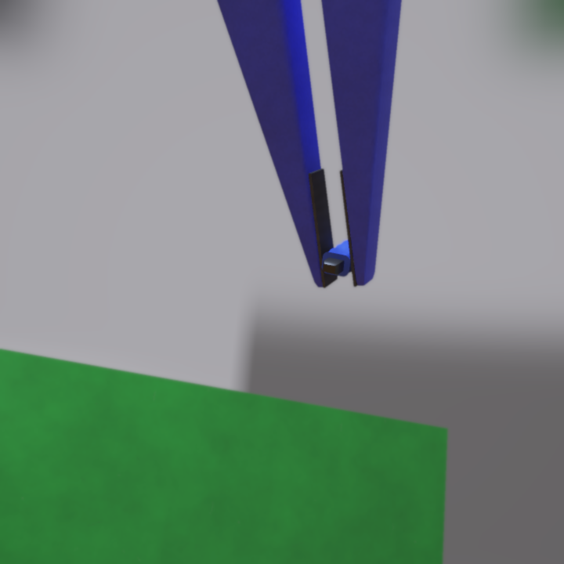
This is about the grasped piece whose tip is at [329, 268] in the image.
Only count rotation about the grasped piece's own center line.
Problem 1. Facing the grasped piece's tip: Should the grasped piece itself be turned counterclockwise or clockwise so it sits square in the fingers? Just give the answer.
counterclockwise
